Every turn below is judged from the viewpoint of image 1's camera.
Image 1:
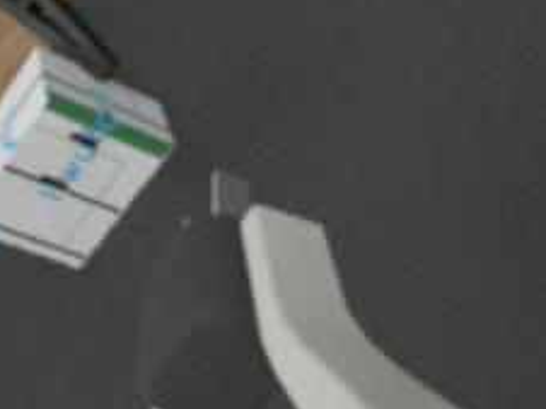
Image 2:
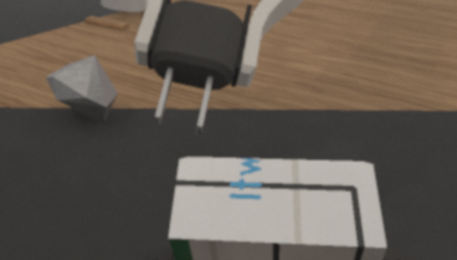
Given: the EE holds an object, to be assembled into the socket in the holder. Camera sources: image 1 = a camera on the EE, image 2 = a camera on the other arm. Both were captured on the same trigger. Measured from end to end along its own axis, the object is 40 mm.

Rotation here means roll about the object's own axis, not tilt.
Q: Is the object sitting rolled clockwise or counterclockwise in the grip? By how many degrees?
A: 0.0°
